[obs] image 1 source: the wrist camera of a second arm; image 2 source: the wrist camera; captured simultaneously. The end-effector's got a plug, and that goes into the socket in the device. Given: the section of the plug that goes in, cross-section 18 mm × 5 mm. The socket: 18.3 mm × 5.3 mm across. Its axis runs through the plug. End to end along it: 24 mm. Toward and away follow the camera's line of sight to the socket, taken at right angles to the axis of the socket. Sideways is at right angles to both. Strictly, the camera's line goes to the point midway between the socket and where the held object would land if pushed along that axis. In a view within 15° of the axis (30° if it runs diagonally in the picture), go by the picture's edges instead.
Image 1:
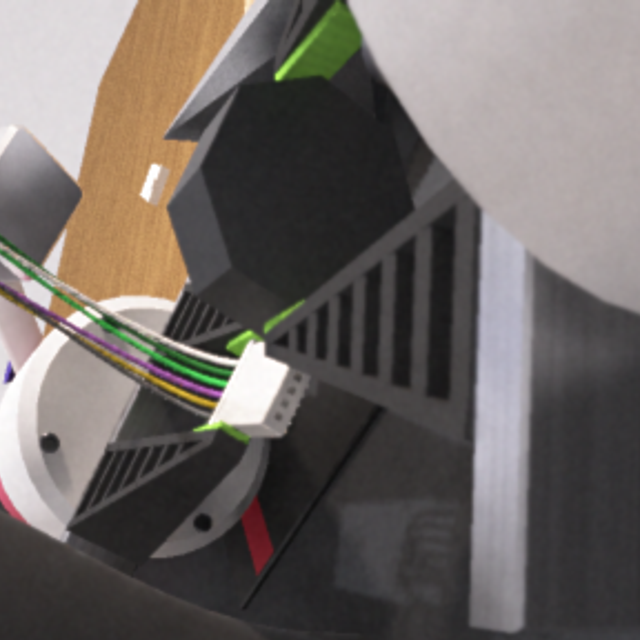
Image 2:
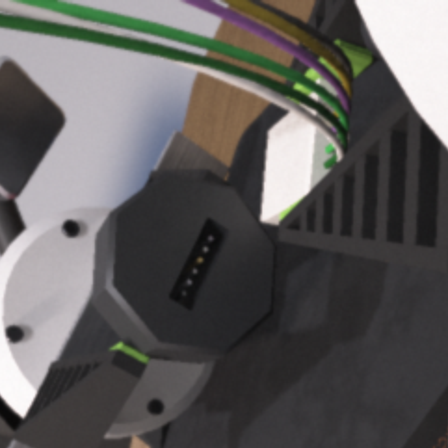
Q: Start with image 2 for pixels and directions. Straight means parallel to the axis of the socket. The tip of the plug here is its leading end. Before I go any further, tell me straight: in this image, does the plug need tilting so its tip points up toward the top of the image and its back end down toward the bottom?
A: No
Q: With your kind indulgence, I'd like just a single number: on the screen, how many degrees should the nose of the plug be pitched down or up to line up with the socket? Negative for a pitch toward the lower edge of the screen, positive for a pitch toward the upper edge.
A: -6°
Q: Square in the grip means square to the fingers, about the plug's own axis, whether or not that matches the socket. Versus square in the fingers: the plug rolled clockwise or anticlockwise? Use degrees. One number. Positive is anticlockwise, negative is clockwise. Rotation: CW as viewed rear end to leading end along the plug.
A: 0
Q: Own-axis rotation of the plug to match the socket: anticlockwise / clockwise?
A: clockwise
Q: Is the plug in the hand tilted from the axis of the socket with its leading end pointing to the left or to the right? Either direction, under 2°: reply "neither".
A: right
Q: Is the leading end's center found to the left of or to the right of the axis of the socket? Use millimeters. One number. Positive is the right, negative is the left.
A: 15.6
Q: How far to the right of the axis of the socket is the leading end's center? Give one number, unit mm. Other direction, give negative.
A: 15.6
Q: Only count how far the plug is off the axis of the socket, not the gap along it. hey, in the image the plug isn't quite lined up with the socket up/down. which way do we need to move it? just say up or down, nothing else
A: down
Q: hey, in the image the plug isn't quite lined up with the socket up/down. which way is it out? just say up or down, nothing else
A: up
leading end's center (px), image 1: [294, 383]
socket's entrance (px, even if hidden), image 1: [271, 236]
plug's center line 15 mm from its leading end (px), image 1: [258, 388]
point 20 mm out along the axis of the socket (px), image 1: [226, 273]
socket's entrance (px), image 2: [200, 263]
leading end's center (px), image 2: [276, 178]
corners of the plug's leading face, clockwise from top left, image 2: [268, 129], [291, 135], [283, 226], [260, 221]
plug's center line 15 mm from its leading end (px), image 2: [307, 157]
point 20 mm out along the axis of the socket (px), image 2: [238, 234]
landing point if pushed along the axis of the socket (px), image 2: [273, 180]
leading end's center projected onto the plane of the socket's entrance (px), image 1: [298, 382]
